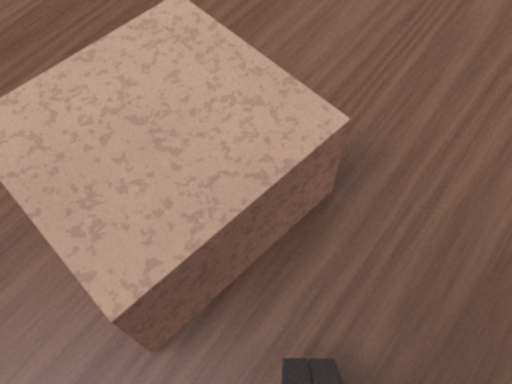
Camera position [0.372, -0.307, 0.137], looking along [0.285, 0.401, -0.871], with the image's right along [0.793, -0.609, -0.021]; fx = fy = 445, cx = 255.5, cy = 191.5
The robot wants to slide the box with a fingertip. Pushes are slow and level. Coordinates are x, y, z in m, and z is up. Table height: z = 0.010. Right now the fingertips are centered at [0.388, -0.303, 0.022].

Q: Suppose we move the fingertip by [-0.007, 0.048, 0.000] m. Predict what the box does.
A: It slides, and turns clockwise by about 15° (seen from above).

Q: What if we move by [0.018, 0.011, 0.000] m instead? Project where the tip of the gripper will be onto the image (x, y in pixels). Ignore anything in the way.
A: [333, 300]

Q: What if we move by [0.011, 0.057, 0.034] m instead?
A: [194, 124]
